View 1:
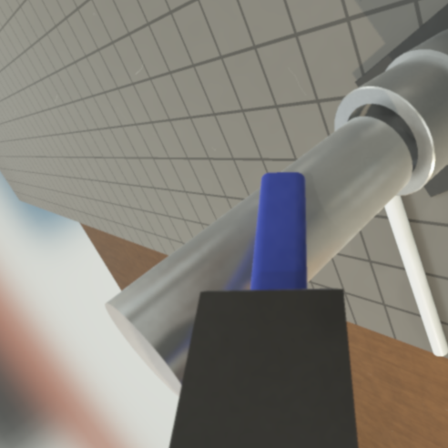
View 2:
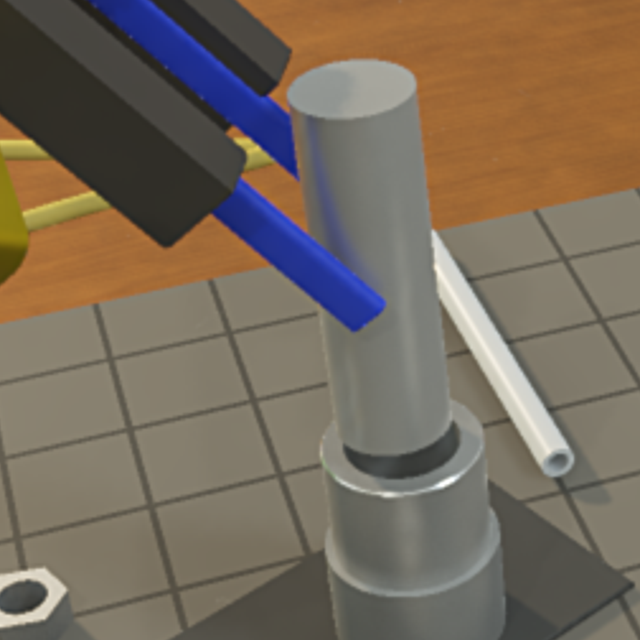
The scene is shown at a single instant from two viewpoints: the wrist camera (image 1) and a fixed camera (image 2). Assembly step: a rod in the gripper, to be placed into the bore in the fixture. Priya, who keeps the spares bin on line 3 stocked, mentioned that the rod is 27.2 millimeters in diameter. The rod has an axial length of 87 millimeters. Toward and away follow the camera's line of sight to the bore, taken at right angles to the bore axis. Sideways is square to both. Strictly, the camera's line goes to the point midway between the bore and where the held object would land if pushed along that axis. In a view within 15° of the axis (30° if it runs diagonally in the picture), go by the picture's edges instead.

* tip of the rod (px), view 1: (374, 155)
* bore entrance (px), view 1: (379, 144)
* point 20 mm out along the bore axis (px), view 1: (341, 173)
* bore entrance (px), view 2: (402, 441)
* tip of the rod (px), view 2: (393, 420)
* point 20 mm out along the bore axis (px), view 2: (394, 373)
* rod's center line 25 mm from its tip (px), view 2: (382, 331)
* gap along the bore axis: 0.54 cm
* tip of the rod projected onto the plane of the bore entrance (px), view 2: (395, 438)
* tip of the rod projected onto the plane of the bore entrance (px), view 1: (383, 148)
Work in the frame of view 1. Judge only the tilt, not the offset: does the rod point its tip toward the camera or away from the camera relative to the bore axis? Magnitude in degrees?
1° toward
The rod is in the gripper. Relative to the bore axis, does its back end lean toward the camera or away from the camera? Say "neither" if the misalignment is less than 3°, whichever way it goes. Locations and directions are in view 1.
neither
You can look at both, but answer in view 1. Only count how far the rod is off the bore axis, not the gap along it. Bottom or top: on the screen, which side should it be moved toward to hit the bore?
top
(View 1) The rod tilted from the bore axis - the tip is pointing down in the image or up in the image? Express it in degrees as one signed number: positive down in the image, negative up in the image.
-3
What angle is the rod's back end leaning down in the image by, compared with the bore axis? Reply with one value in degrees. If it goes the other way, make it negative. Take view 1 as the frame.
+3
